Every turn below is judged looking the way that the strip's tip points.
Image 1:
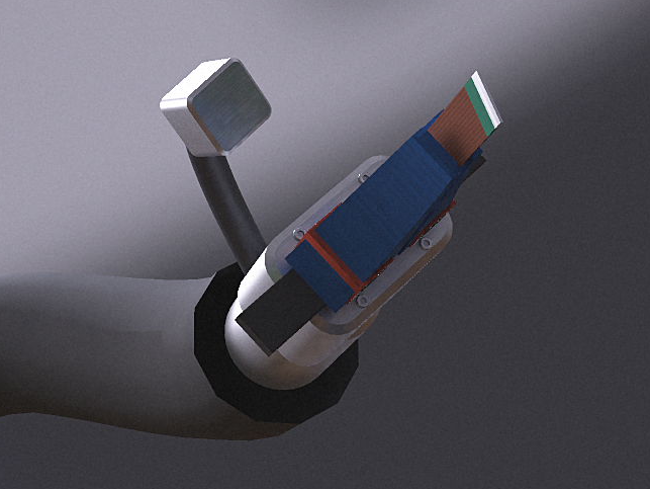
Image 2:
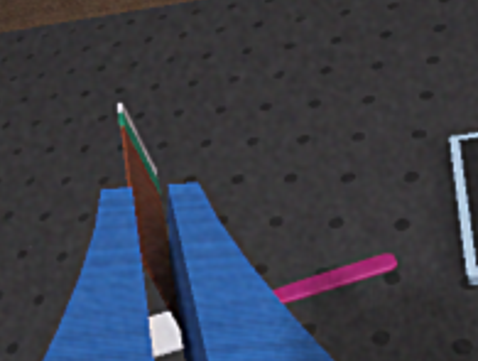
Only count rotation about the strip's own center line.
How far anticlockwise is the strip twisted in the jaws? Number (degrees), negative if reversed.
22
